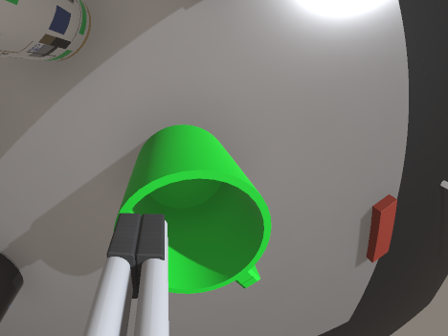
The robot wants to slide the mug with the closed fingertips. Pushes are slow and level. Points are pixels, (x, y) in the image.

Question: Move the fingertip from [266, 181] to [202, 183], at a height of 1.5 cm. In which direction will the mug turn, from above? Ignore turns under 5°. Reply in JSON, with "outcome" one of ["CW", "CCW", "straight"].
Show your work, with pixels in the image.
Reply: In the image, it goes mostly left.
The center of mass is at [192, 199]. Projected to the push's height, it's at [189, 184].
The push's line passes through the center of mass.
Pushing left, through the center of mass, slides it with almost no turn.
Answer: {"outcome": "straight"}
